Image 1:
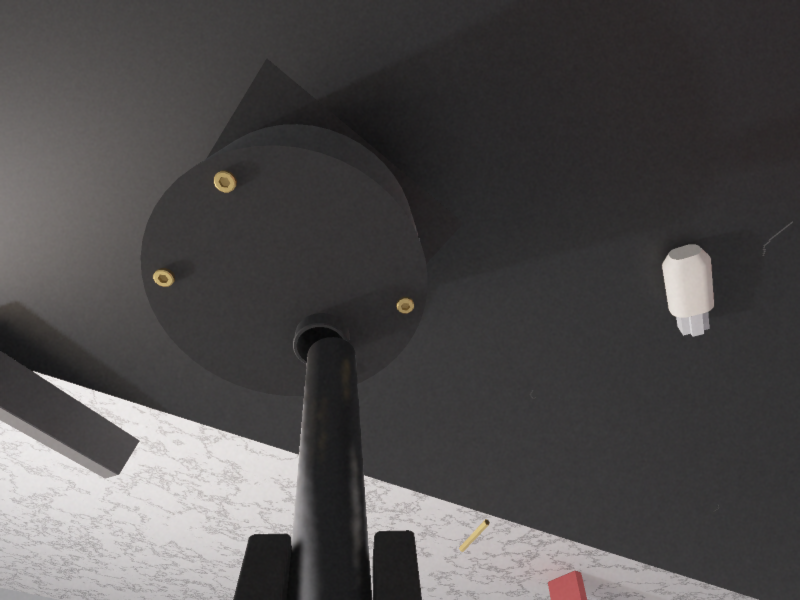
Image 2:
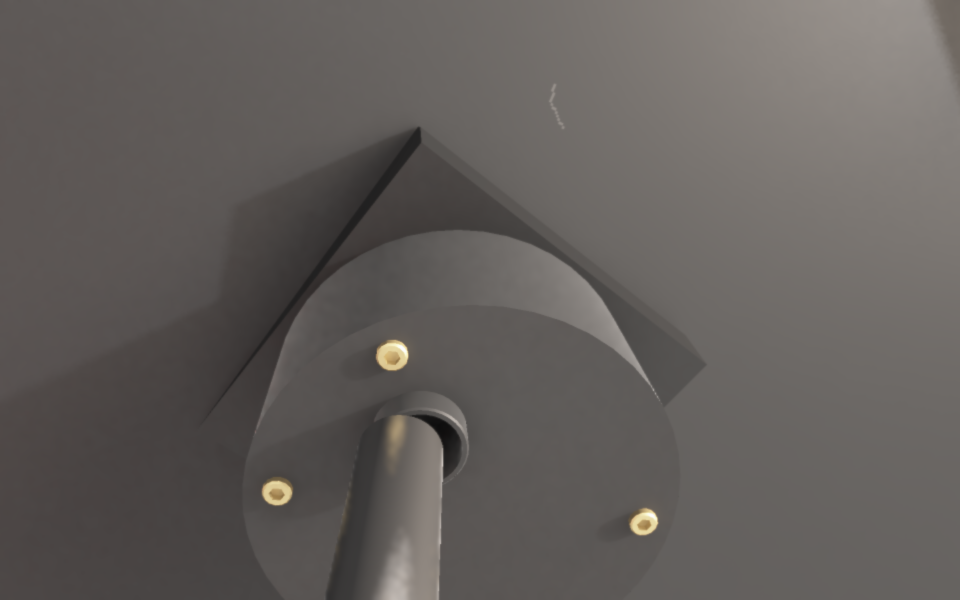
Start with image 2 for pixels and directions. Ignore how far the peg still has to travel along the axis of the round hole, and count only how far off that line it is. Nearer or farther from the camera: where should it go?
farther
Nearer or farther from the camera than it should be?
nearer
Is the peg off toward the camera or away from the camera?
toward the camera
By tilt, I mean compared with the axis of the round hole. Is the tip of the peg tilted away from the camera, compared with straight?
Yes
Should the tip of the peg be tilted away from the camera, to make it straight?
No
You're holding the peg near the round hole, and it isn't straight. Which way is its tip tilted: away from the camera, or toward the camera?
away
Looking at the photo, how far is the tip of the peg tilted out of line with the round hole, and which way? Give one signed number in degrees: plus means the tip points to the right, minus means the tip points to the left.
3°
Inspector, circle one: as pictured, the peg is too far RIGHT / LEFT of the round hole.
Left
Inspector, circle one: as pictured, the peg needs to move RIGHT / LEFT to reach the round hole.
Right
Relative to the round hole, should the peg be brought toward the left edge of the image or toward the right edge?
It should be brought toward the right edge.
